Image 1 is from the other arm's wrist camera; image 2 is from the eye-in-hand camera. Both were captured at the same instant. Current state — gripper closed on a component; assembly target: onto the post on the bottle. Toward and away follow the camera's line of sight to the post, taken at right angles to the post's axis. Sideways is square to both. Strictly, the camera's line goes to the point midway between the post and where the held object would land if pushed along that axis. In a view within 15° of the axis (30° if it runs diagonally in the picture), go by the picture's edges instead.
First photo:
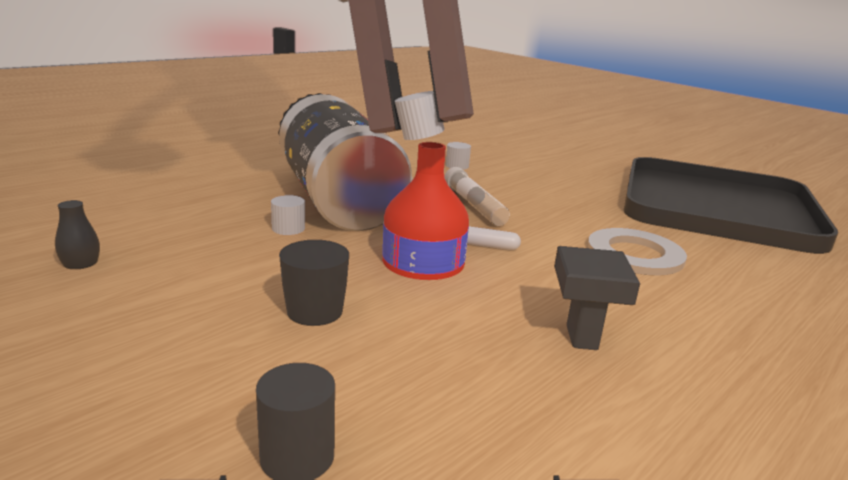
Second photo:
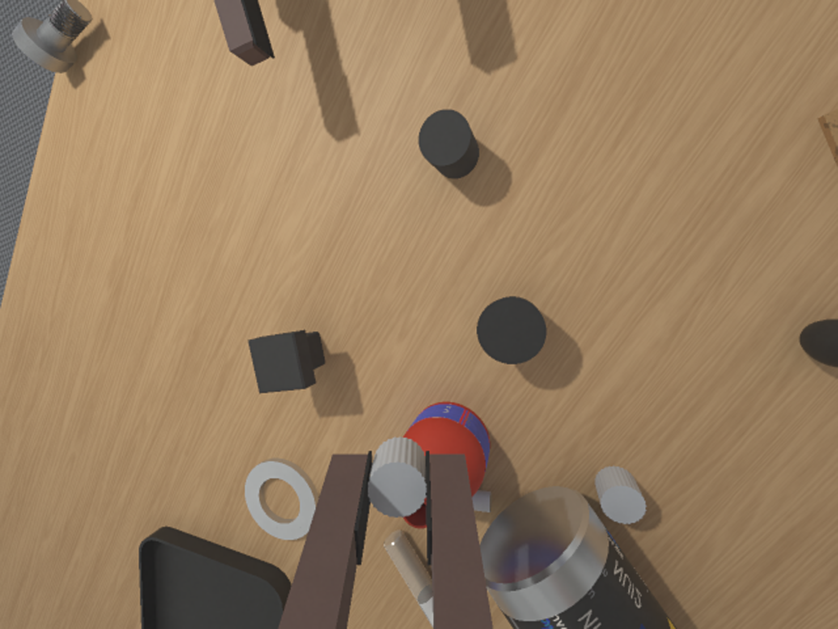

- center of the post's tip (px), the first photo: x=432, y=145
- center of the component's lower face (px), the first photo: x=424, y=134
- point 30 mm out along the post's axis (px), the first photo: x=436, y=89
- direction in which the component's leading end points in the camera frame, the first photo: [0.22, 0.91, 0.34]
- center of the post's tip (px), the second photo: x=416, y=513
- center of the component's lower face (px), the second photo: x=399, y=461
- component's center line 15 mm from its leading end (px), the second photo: x=397, y=483
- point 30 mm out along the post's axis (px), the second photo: x=392, y=566
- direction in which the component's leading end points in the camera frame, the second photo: [0.00, -0.12, 0.99]
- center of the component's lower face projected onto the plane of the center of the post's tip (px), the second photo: x=410, y=445
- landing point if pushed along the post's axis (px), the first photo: x=422, y=161

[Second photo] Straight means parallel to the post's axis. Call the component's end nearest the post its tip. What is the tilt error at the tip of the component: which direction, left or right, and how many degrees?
Left, 15°

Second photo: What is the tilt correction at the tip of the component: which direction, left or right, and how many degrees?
Right, 15°

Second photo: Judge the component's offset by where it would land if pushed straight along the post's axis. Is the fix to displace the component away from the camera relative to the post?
Yes

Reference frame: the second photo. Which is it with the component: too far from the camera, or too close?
Too close to the camera, 27 mm.

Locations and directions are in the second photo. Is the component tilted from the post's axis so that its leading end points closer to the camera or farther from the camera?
farther

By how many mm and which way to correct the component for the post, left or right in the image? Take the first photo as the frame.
4 mm right

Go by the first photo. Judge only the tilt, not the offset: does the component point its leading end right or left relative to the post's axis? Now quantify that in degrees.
right, 16°

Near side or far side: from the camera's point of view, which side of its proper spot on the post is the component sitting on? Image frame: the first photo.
Near side

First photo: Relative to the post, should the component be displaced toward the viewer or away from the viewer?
Away from the viewer
